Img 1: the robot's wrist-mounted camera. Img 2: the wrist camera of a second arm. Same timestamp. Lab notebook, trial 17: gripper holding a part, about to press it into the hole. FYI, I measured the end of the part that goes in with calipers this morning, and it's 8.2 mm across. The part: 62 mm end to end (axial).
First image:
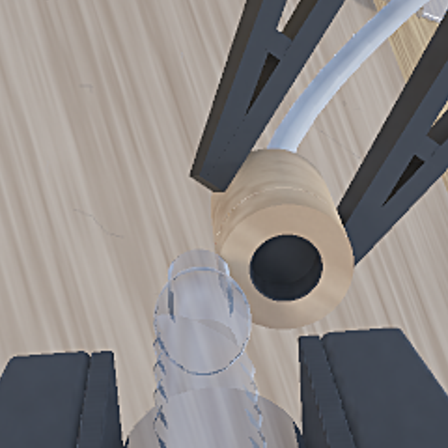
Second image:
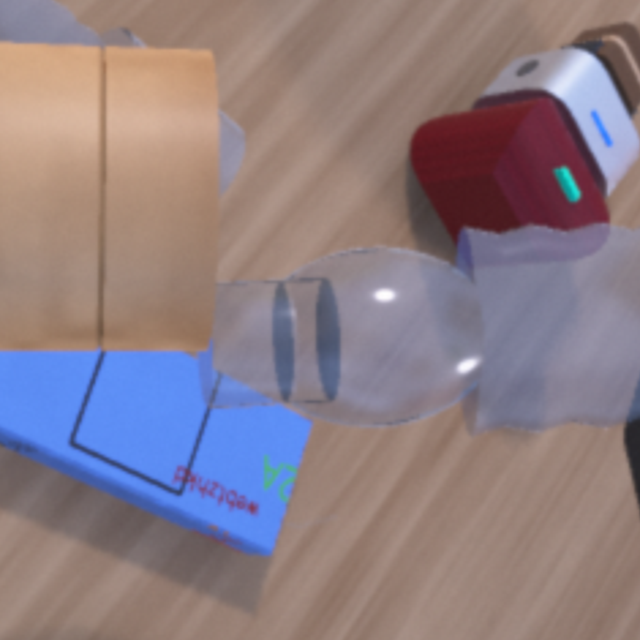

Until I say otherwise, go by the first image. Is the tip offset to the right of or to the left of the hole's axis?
left
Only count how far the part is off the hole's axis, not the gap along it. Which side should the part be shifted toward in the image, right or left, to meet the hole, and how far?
Right, 11.5 mm
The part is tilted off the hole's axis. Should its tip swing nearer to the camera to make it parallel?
no
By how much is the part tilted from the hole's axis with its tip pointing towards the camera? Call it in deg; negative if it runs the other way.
4
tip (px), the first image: (198, 275)
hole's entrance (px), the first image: (286, 268)
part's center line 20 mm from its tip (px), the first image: (205, 358)
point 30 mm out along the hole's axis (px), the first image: (315, 381)
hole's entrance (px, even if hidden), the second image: (207, 201)
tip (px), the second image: (204, 345)
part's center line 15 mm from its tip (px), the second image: (428, 334)
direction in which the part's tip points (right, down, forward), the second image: [-0.96, 0.04, -0.26]
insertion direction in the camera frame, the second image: [-0.98, -0.01, -0.21]
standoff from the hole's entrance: 0.4 mm
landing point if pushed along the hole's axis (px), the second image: (197, 345)
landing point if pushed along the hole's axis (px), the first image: (198, 274)
